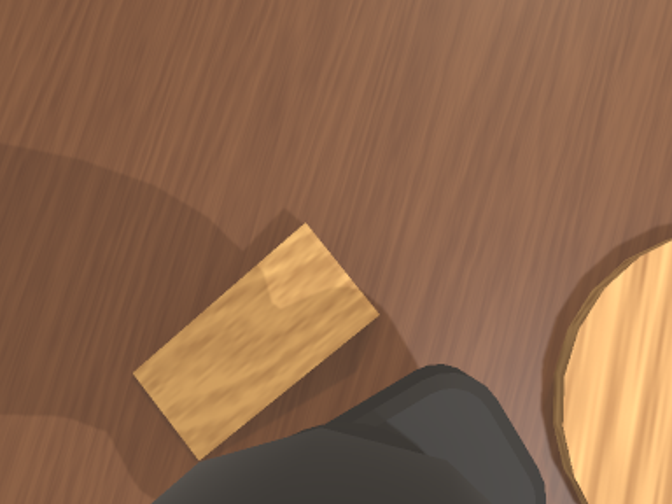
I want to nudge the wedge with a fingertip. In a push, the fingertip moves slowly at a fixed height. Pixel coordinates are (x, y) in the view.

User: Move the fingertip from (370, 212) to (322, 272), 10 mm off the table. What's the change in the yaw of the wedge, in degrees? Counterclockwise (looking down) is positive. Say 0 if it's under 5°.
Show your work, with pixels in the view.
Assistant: In the view, it goes mostly down.
The center of mass is at (277, 325).
The push's line passes through the center of mass.
Pushing down, through the center of mass, slides it with almost no turn.
Answer: 0
